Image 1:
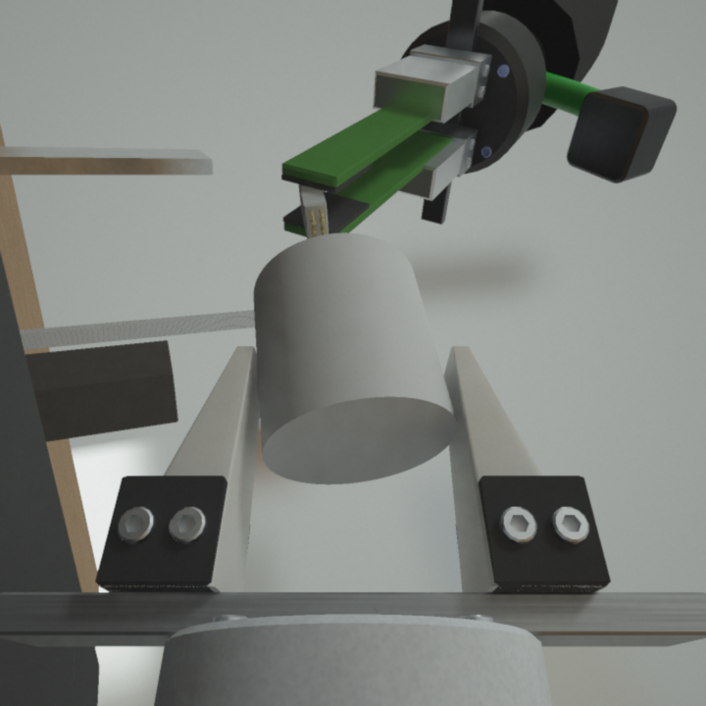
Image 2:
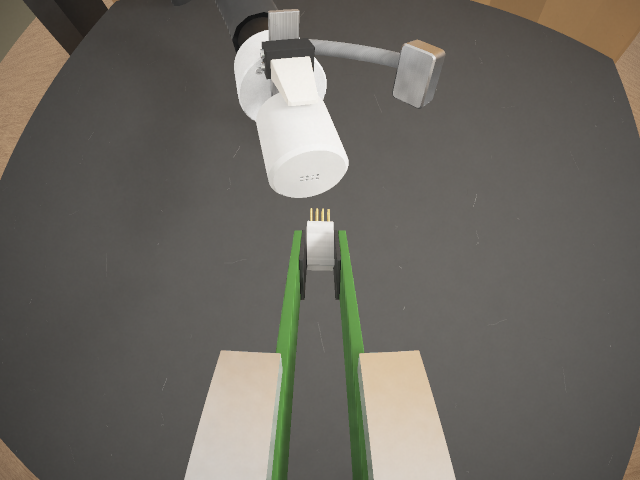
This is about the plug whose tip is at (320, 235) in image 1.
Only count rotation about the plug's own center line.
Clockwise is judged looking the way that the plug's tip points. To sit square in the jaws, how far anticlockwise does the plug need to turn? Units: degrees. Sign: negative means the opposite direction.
+5

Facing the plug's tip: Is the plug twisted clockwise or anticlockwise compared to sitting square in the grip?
anticlockwise

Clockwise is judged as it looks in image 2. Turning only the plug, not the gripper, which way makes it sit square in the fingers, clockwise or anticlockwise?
anticlockwise
